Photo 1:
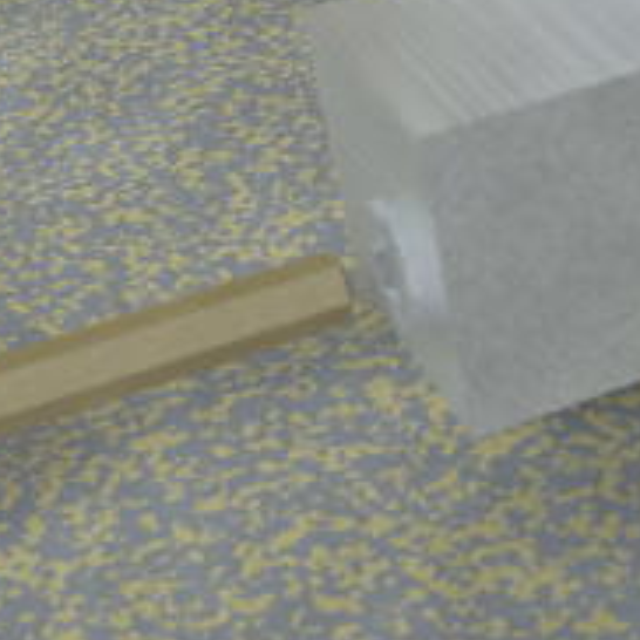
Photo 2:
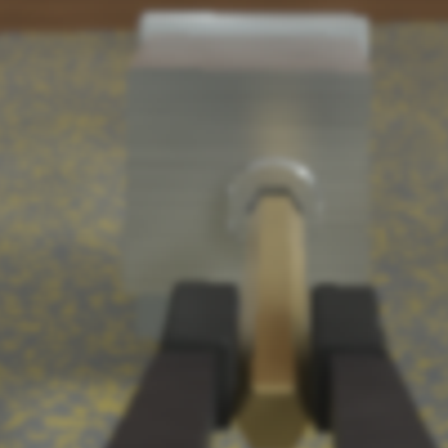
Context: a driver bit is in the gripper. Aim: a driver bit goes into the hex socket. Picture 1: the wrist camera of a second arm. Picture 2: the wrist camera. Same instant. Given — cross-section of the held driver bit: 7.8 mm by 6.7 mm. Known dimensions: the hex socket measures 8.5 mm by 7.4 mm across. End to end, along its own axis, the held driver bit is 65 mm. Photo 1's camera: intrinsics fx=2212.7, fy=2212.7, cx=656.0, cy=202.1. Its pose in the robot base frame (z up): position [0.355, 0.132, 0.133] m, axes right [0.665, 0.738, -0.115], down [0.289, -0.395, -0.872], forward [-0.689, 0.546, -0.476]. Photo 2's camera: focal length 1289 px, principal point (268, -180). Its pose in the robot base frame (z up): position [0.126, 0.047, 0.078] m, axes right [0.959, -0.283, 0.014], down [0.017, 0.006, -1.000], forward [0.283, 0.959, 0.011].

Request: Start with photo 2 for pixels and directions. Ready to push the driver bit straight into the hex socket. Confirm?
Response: Yes. It's lined up and straight, so slide it straight in.
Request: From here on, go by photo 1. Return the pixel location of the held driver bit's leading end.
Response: (344, 284)
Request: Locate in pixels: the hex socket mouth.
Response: (386, 269)
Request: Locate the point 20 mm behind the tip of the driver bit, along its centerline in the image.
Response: (153, 346)
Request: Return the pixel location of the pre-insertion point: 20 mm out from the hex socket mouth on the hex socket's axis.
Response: (198, 330)
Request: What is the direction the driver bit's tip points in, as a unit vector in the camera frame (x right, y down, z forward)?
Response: [0.90, -0.29, 0.32]
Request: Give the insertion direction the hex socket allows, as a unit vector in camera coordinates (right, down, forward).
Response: [0.90, -0.29, 0.32]
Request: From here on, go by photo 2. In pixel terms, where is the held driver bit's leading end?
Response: (275, 219)
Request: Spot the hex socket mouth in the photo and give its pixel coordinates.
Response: (273, 209)
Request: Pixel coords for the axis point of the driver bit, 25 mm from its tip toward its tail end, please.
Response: (274, 277)
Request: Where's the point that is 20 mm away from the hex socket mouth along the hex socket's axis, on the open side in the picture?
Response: (272, 252)
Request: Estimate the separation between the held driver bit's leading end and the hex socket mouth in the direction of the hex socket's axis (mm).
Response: 5 mm
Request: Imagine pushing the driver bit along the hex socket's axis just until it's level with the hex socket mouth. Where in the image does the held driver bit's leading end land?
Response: (275, 209)
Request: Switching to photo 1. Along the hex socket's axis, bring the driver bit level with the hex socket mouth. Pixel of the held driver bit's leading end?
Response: (387, 270)
